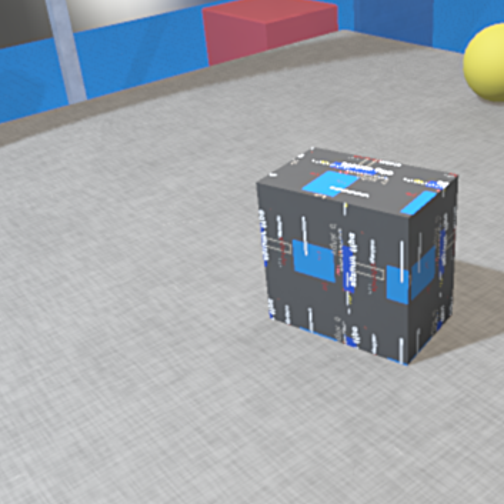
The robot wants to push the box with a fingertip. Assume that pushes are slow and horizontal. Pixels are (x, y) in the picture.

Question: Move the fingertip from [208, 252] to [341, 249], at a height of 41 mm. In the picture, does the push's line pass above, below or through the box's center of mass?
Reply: Through it

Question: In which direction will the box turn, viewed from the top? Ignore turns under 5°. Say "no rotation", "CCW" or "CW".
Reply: no rotation
